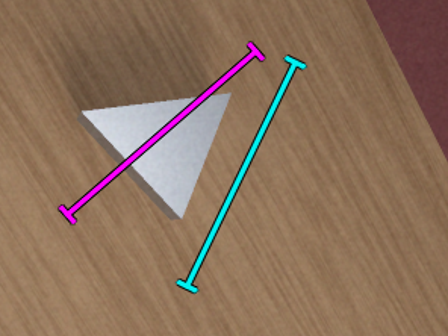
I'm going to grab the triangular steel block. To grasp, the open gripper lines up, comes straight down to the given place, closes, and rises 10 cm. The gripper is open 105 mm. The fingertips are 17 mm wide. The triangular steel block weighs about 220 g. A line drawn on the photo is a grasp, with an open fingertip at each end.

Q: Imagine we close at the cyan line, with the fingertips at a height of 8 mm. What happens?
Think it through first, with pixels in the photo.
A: Open fingertips: (187, 286) and (295, 62)
Way in: clear.
Between the pads: nothing. They close 10 mm to the side of it.
Answer: The fingers miss it, and close on air.
